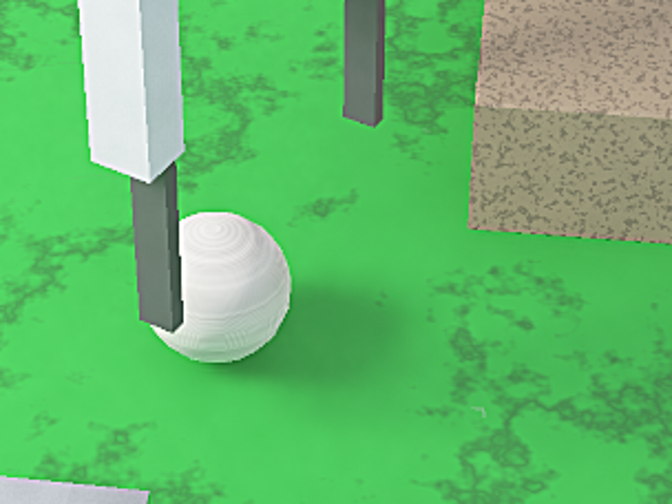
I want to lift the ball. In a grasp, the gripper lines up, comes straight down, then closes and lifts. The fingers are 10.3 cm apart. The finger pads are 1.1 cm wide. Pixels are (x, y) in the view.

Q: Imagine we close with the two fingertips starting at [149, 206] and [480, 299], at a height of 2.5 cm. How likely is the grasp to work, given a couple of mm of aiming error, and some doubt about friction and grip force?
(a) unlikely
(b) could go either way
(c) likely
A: a
